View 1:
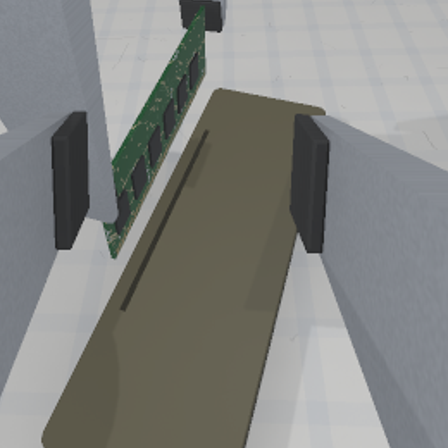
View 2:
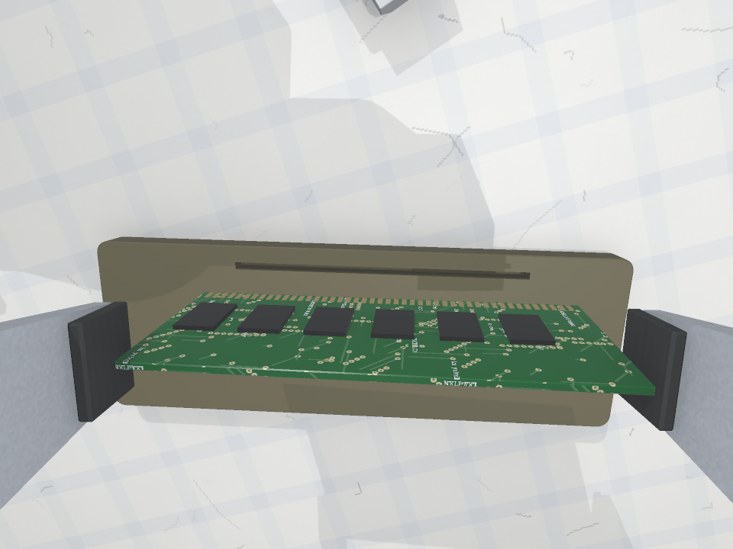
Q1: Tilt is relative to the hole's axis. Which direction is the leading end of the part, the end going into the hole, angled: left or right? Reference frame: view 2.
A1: right
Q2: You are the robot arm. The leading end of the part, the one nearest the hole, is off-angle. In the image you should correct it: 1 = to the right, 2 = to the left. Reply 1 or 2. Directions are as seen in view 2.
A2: 2
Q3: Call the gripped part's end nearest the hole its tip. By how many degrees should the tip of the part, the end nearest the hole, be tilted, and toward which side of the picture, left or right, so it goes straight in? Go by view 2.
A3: 2.3° to the left
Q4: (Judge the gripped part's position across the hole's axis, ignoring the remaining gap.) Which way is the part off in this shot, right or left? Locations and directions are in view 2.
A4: It's off to the right.
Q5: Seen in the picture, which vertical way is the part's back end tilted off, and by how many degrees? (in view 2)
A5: Down, 3.2°
